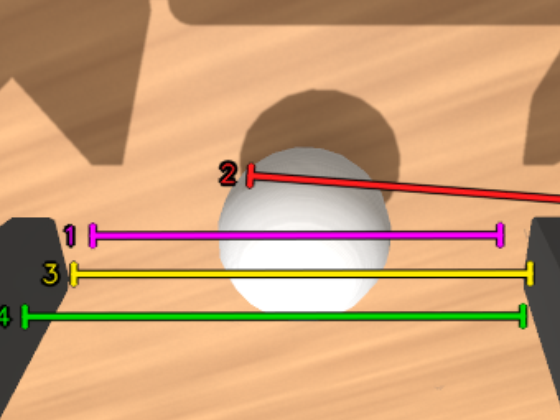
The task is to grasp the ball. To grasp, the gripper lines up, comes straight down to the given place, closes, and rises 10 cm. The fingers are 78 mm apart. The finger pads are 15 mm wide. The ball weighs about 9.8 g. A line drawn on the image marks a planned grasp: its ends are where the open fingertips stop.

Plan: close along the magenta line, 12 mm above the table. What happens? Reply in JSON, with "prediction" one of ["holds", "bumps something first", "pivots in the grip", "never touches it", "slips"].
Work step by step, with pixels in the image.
Open fingertips: [92, 235] and [500, 235]
Way in: clear.
The fingers overlap it by 20 mm from their tips.
Width at the pads: 30 mm
Once gripped, the pads press on it head-on.
Weight: about 9.8 g
Center of mass: [305, 233], 3 mm horizontally from the middle of where it's gripped
The pads can hold that.
Answer: {"prediction": "holds"}
